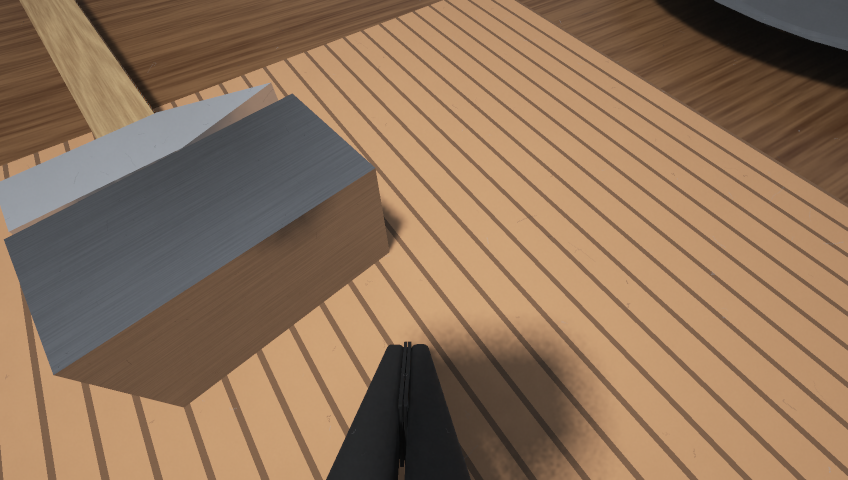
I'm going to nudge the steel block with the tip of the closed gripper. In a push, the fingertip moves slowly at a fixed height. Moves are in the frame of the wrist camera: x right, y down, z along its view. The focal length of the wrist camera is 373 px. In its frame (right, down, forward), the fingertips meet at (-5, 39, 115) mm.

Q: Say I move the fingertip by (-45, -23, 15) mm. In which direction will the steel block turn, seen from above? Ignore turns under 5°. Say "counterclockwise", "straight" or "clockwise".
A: straight

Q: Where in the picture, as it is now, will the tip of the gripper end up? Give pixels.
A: (280, 285)

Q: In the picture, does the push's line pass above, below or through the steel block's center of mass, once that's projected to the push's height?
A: Through it

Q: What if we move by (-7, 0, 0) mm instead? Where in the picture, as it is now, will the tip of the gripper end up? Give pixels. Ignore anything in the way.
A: (386, 366)

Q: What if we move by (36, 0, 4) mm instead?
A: (520, 362)
